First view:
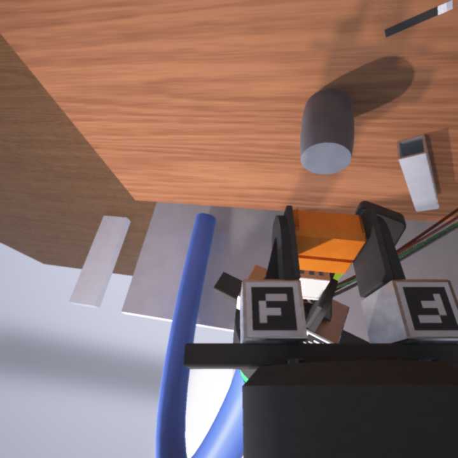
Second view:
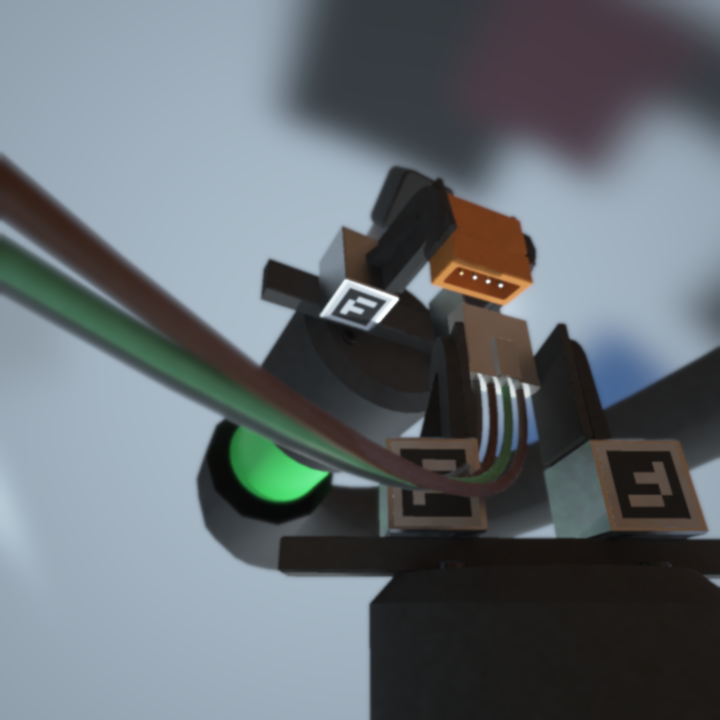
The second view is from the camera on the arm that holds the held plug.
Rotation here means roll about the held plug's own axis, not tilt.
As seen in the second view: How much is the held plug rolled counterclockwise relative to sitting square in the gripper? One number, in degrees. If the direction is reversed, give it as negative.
-22
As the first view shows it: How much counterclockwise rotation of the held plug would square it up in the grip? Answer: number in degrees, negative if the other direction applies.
-22
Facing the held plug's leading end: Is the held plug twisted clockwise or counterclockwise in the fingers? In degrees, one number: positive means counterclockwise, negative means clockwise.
22
